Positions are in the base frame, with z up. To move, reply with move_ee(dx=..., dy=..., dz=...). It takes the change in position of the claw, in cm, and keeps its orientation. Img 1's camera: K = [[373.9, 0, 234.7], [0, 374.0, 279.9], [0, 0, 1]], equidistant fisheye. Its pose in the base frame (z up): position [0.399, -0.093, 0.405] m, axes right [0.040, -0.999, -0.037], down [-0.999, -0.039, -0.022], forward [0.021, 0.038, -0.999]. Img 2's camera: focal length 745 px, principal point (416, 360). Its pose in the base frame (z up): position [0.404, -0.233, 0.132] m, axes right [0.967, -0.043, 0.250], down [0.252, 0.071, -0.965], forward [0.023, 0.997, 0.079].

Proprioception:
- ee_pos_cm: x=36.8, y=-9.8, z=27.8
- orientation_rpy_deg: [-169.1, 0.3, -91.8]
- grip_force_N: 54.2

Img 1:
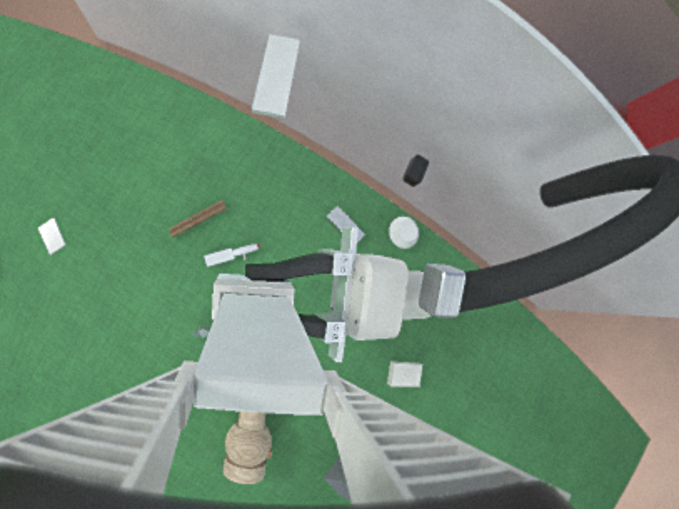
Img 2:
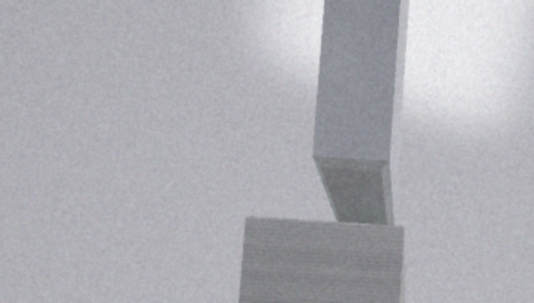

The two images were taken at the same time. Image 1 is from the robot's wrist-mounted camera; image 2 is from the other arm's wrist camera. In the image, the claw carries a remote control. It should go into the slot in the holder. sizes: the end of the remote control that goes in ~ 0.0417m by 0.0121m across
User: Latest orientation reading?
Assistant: [-169.1, 0.3, -91.8]
